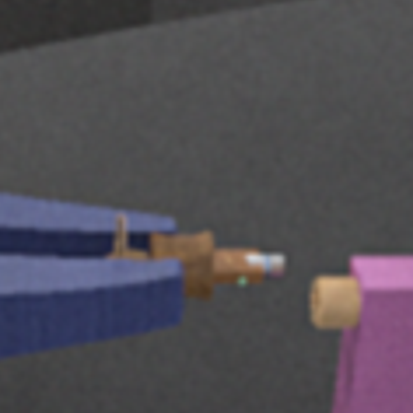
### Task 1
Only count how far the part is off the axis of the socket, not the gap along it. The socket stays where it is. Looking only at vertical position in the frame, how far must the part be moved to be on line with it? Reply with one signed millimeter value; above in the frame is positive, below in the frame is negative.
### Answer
-7.6 mm

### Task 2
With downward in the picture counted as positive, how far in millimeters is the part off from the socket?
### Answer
-7.6 mm

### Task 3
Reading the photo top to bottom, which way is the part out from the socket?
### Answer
Toward the top

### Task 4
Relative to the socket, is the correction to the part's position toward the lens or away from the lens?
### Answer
Toward the lens
